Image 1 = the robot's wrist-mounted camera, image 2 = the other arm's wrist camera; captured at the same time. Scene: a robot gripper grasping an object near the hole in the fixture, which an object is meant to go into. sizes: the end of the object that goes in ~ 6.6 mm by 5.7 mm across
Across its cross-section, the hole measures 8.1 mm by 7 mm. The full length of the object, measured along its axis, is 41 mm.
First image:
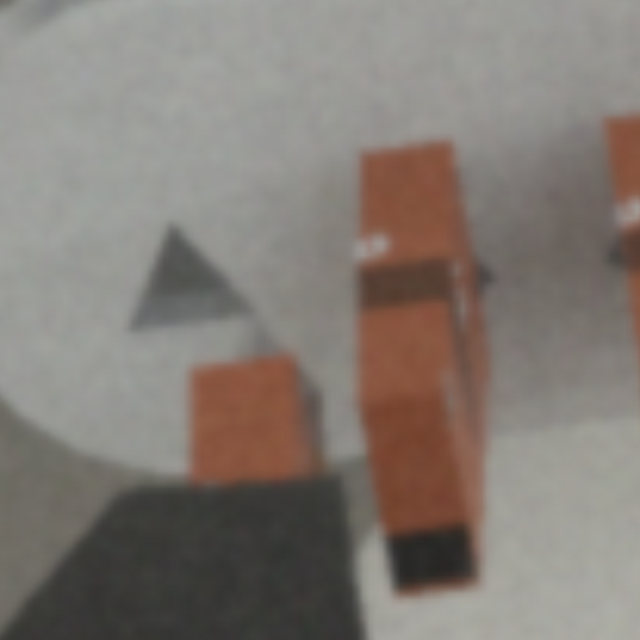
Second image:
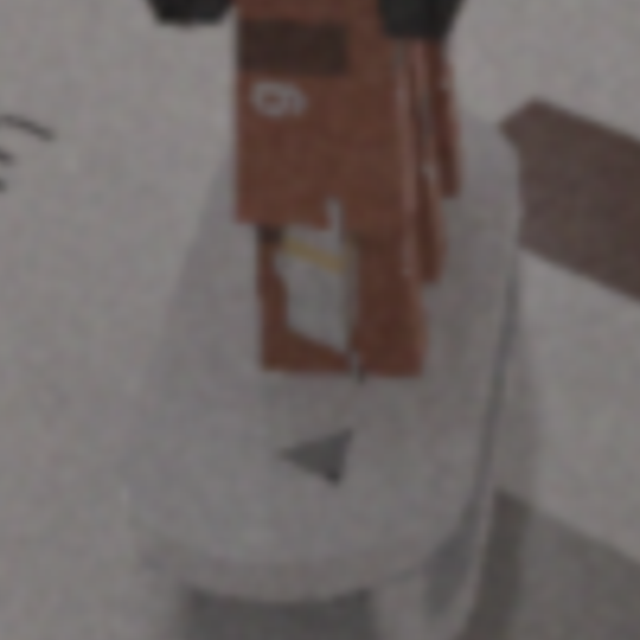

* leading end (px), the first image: (261, 368)
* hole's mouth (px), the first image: (185, 289)
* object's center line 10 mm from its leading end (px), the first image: (261, 458)
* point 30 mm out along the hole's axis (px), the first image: (136, 549)

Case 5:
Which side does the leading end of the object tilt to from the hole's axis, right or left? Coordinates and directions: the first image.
left
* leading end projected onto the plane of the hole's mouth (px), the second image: (339, 420)
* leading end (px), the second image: (330, 331)
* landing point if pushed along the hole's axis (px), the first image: (271, 291)
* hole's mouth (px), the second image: (320, 455)

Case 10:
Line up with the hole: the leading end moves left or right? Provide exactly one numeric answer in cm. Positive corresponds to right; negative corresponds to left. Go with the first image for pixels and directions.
-0.51
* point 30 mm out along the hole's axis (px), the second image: (292, 172)
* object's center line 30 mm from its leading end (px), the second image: (318, 25)

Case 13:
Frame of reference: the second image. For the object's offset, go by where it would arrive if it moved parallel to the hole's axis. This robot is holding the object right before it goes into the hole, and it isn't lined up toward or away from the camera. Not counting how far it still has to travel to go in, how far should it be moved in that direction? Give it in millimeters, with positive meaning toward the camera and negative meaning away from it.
+4.8 mm

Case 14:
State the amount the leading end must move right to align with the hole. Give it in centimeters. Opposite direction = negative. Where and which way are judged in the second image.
-0.20

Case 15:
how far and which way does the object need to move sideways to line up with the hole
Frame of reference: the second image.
2.0 mm left
